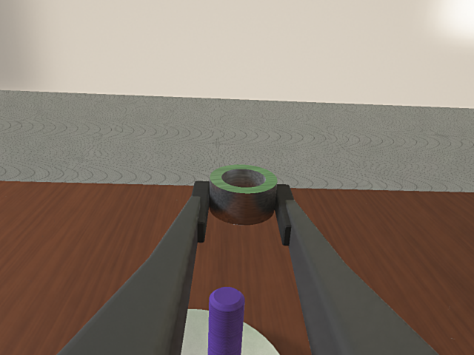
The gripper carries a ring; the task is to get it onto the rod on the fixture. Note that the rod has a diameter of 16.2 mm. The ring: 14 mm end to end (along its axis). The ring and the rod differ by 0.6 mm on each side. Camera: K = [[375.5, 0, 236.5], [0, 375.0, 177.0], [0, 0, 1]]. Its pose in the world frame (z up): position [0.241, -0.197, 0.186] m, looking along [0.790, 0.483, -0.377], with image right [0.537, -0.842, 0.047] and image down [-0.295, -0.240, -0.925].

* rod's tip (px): [227, 295]
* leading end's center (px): [241, 208]
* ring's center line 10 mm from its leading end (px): [243, 186]
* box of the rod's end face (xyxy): [213, 286, 240, 304]
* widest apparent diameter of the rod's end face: 27 px
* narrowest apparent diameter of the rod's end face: 18 px
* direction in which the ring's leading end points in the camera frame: [-0.05, 0.91, 0.42]
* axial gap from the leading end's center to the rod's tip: 44.1 mm
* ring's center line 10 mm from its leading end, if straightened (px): [243, 185]
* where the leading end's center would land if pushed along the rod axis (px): [236, 295]
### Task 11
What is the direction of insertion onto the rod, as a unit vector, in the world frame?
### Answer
[0.00, 0.00, -1.00]
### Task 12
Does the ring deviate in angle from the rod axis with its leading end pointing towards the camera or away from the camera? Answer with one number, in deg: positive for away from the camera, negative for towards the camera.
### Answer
2.7
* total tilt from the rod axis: 2.7°
